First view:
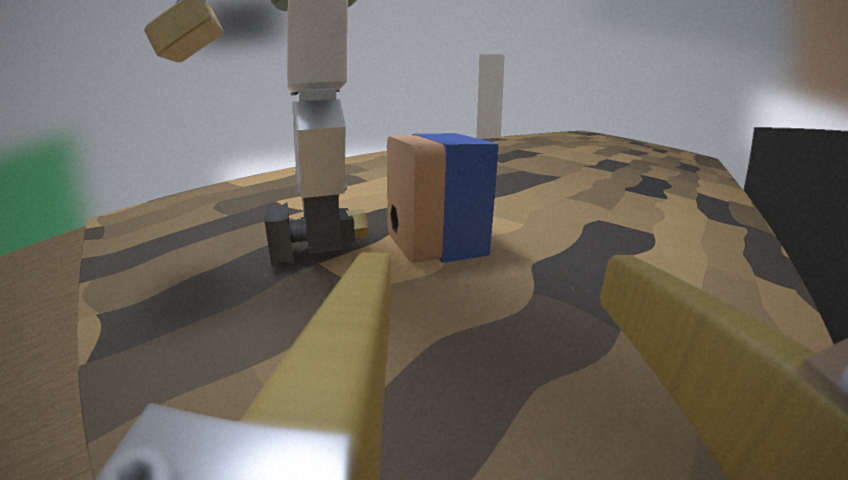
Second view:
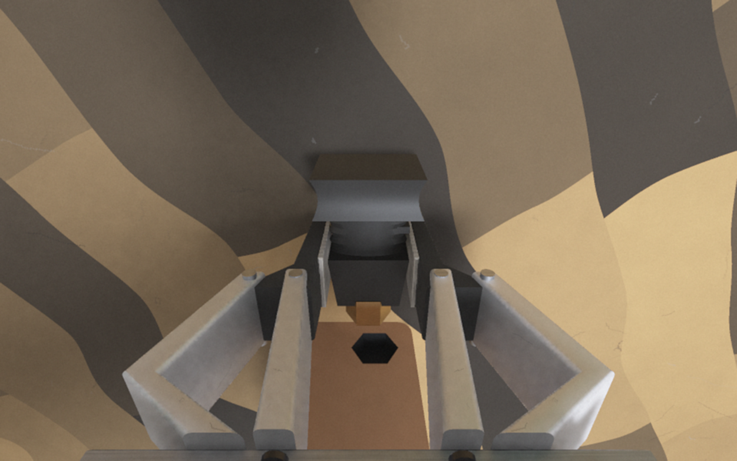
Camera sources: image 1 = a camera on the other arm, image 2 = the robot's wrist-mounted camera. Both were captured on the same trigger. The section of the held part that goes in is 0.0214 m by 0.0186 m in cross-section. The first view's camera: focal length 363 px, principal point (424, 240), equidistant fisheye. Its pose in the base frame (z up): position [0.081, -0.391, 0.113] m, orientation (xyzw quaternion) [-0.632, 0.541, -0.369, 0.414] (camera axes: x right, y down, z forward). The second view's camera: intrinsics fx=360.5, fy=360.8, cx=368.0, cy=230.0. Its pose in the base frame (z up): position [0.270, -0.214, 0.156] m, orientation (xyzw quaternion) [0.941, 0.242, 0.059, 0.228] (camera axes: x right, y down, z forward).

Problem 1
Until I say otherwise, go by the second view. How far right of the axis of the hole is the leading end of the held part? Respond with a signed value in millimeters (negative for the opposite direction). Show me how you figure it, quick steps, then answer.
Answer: Tip at (368, 313), hole at (374, 347)
Gap along the axis ≈ 23.2 mm
Pushed straight in, it lands at (368, 348)
Its miss has a component of 6.5 px left
Scale that way ≈ 1.96 px/mm
Offset = 6.5 / 1.96 = 3.3 mm
So: -3.3
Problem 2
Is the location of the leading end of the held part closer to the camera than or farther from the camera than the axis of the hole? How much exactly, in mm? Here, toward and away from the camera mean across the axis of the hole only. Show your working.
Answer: The second view: tip at (368, 313), hole at (374, 347)
The first view: tip at (365, 222), hole at (394, 219)
Let g be the gap along the axis, d the offset away from the second view's camera, and s the offset to the right in the second view
s ≈ -3.3 mm
In the second view it looks 15.7 mm out along the axis: 0.71 g + 0.71 d + 0.01 s = 15.7
In the first view it looks 0.3 mm across the axis (down is positive): 0.94 d - 0.35 s = 0.3
Solving: g = 23.1 mm, d = -0.9 mm
So: Closer, 0.9 mm
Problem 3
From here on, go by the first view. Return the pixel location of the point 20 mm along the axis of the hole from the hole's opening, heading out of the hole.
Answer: (369, 221)
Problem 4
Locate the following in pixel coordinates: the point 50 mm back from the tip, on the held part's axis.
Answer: (299, 230)
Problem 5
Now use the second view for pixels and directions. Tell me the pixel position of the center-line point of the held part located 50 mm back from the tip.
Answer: (368, 218)
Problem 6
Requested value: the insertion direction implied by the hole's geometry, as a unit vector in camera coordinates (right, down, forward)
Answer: [0.00, 0.89, 0.46]
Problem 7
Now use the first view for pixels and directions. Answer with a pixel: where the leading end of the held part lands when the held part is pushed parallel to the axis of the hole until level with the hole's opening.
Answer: (395, 219)
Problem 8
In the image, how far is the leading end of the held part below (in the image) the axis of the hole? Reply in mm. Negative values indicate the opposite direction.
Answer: 0.3
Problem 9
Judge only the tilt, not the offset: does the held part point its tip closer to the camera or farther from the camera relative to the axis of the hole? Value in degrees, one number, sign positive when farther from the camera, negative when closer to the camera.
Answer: 0
